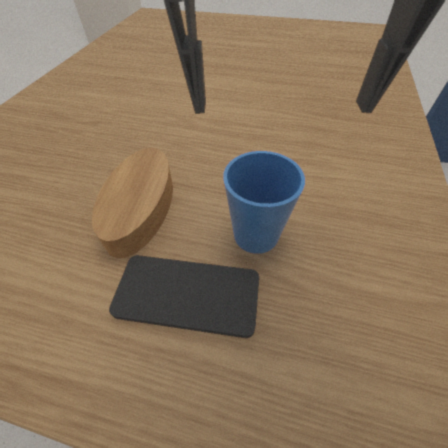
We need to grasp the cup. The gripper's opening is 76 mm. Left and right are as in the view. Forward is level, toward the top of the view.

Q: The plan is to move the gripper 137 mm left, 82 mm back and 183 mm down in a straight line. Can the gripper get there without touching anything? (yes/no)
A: yes
